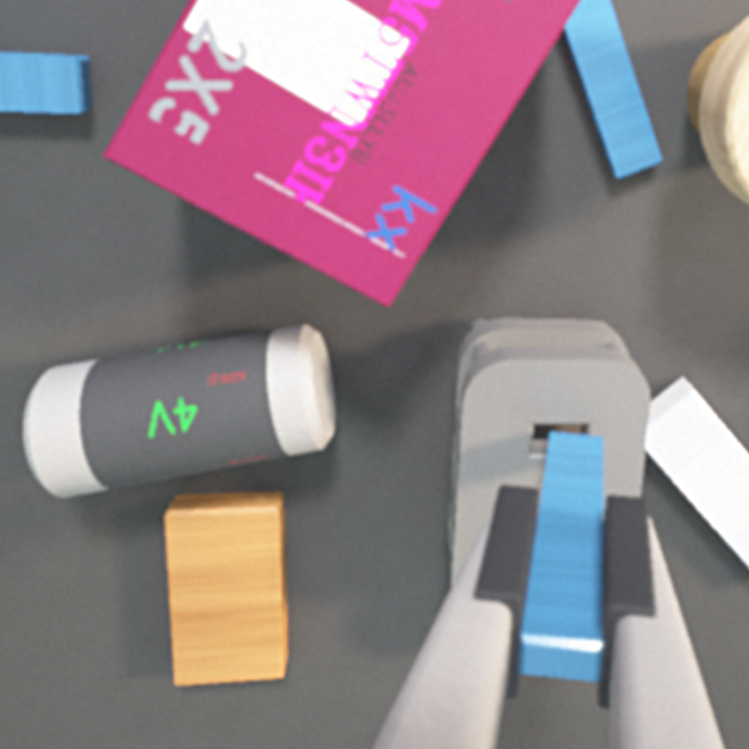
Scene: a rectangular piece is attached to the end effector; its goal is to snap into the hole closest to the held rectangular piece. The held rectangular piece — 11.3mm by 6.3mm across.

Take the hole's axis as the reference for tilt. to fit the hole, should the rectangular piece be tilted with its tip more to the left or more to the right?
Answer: left
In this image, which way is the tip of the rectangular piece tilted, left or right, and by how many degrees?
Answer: Right, 12 degrees
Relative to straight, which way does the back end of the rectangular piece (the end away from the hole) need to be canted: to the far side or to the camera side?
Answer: Far side
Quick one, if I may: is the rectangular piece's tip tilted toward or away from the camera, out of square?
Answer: Away
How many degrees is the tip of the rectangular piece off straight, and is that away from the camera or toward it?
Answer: 6°, away from the camera
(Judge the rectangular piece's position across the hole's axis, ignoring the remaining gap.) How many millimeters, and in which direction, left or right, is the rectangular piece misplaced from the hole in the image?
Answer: 2.9 mm, right
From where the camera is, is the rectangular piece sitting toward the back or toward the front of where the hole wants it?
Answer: back
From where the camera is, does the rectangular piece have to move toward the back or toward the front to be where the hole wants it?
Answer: front
